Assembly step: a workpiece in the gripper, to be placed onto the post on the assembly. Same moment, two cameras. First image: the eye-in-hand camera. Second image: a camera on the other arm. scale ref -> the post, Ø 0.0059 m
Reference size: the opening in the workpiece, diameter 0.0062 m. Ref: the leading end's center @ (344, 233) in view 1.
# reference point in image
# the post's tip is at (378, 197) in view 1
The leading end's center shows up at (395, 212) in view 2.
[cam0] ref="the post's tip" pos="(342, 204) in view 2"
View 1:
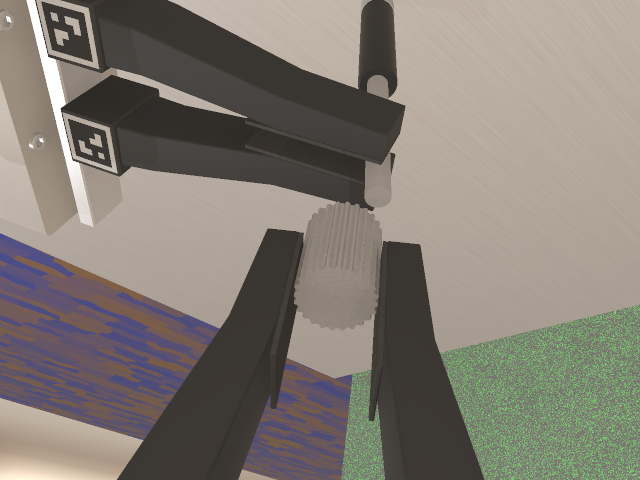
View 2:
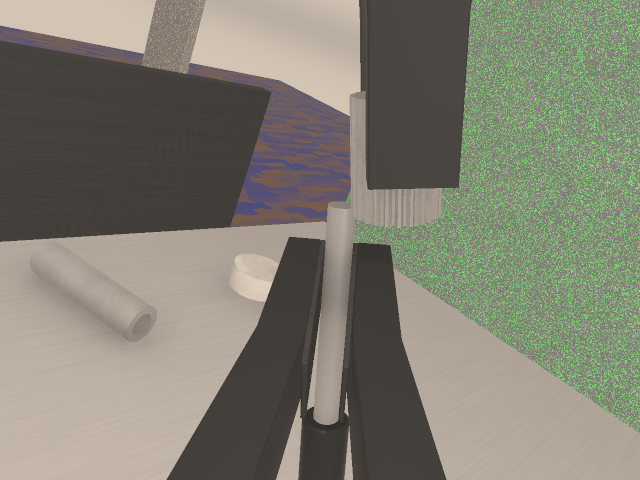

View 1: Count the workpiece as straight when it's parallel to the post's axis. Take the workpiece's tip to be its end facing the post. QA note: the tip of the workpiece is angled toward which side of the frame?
Right

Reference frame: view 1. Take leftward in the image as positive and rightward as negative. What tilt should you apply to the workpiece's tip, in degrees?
2°

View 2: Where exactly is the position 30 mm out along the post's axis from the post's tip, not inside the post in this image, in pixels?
(353, 54)

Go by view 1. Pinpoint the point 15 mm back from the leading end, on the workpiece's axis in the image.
(338, 274)

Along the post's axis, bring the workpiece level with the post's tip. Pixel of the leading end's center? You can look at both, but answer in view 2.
(395, 217)

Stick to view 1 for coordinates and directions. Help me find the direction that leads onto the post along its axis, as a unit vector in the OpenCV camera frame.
[0.07, -0.67, 0.74]

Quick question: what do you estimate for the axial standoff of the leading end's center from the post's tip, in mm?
1.0

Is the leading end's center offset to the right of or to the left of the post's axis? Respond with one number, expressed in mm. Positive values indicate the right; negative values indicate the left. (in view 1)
-7.3

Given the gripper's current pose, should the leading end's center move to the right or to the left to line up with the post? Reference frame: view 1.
right

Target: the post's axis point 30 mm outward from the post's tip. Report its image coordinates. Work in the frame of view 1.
(378, 298)

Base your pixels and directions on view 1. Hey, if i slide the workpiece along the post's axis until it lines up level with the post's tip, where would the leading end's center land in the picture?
(344, 230)

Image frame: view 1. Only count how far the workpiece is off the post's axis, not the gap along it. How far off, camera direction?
10.0 mm too far from the camera.

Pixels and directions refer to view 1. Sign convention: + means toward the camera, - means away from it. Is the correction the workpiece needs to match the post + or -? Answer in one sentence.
The correction is +.
